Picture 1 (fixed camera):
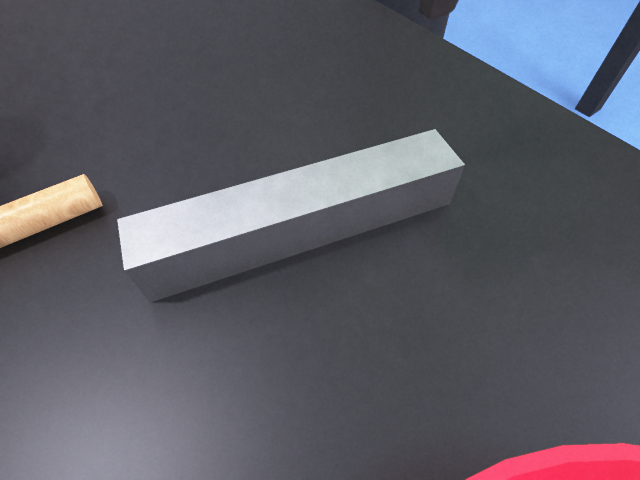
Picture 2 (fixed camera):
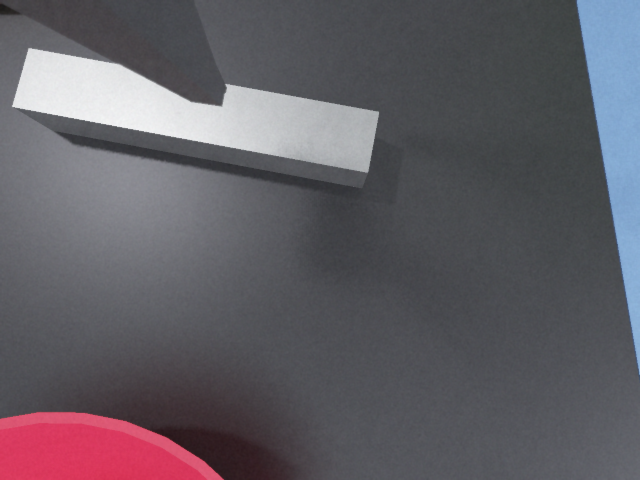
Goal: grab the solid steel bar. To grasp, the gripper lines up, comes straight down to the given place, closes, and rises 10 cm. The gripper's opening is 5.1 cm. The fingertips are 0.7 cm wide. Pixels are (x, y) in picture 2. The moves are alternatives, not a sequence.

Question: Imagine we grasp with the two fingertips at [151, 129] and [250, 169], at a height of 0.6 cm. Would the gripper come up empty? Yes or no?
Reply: Yes

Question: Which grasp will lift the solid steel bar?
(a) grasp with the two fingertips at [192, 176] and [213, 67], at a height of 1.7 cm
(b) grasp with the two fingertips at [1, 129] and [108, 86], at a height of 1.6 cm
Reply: (a)

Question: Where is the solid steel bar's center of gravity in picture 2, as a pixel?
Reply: [203, 121]

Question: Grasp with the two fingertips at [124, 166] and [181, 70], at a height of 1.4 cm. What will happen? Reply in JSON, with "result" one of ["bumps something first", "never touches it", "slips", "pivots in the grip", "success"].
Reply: {"result": "pivots in the grip"}

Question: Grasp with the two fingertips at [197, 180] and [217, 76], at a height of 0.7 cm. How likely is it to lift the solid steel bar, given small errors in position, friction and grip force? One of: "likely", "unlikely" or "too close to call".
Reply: likely

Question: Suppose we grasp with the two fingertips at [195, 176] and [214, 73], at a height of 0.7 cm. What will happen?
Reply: It's held firmly, and lifts cleanly.

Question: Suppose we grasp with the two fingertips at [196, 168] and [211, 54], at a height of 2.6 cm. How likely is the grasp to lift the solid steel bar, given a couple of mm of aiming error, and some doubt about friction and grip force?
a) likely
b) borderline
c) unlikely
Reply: b

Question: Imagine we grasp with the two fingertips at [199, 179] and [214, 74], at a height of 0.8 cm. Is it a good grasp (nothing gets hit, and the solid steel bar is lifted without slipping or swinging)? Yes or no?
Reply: Yes

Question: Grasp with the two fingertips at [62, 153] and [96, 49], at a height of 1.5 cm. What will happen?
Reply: It swings in the fingers, since they grip too far from its center of mass.

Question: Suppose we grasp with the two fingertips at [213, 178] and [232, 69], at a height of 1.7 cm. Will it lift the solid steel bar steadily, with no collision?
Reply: Yes.

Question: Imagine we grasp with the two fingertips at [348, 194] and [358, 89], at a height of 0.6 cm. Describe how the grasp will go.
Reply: It swings in the fingers, since they grip too far from its center of mass.
